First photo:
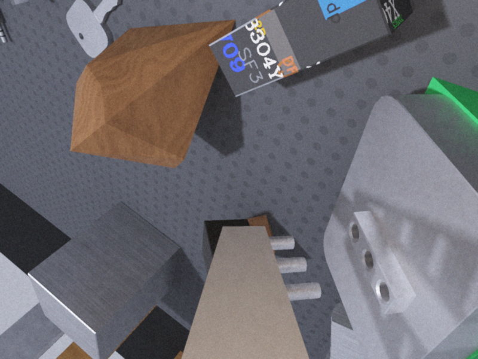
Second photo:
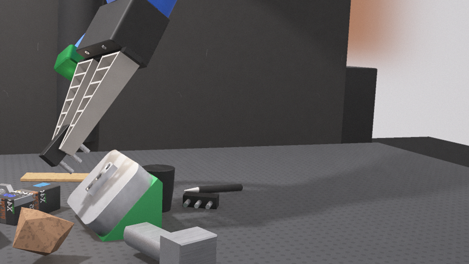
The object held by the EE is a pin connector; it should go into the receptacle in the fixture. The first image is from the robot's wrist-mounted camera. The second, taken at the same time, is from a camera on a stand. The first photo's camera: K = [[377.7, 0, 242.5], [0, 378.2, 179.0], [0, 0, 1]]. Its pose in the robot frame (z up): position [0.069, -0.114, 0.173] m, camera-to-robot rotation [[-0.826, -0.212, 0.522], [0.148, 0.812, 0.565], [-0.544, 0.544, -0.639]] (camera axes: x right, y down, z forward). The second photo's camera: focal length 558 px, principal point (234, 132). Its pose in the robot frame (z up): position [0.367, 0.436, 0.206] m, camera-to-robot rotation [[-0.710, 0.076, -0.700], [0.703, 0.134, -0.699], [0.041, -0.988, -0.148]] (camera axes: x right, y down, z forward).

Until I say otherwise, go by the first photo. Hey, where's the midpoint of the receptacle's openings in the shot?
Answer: (367, 260)
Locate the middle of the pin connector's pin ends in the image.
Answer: (303, 264)
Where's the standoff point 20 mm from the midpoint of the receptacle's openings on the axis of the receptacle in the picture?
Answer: (311, 266)
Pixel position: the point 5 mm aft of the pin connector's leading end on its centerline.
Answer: (289, 265)
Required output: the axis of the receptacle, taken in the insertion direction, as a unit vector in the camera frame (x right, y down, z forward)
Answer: [0.98, -0.06, 0.19]
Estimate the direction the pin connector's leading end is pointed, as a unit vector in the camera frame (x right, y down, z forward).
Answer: [0.97, -0.01, 0.23]
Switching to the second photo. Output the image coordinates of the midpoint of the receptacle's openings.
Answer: (98, 176)
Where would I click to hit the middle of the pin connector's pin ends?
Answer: (80, 162)
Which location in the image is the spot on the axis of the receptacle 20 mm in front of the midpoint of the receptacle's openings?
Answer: (83, 163)
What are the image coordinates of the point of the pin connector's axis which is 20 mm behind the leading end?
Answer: (63, 148)
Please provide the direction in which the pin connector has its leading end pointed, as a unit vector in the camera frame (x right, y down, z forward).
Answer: [0.64, 0.66, 0.39]
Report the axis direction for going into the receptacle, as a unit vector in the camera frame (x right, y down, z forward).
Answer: [0.61, 0.65, 0.45]
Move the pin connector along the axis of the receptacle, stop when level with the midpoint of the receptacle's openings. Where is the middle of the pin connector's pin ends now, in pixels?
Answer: (97, 177)
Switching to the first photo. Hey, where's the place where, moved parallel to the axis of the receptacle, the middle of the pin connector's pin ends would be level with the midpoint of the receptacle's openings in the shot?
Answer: (366, 257)
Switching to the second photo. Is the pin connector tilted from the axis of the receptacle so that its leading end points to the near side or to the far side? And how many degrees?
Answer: 4° to the near side
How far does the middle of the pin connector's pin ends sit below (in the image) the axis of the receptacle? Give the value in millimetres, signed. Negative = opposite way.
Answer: 1
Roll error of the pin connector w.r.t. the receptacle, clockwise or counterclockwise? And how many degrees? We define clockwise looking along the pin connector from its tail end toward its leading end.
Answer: 16° counterclockwise
